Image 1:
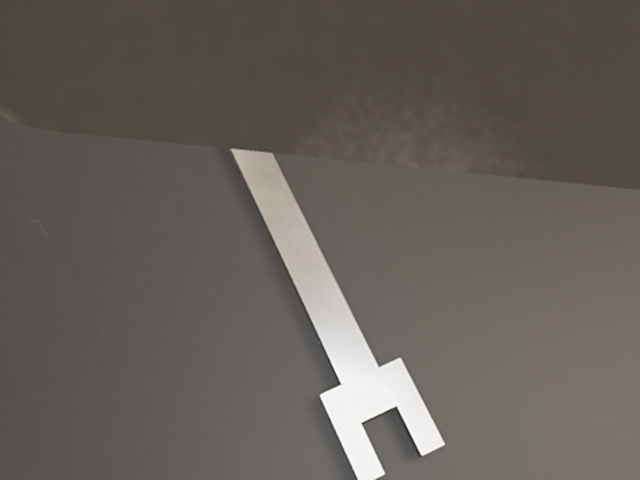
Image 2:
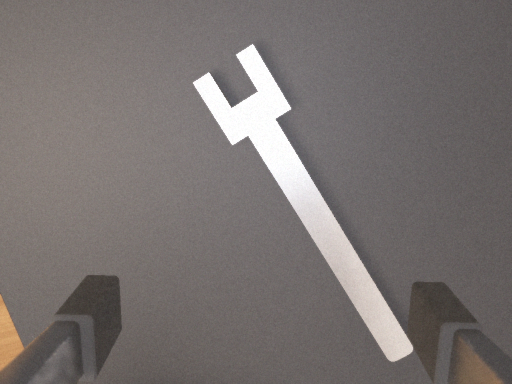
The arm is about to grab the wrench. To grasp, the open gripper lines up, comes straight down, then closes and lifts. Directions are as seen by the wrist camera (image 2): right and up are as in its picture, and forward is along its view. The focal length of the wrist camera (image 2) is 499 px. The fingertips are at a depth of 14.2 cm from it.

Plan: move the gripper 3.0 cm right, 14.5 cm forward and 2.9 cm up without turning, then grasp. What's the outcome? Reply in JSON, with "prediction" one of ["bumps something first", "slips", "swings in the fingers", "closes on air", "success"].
{"prediction": "success"}

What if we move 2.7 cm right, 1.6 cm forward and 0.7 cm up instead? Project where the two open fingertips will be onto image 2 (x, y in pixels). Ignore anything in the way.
(220, 270) and (480, 275)
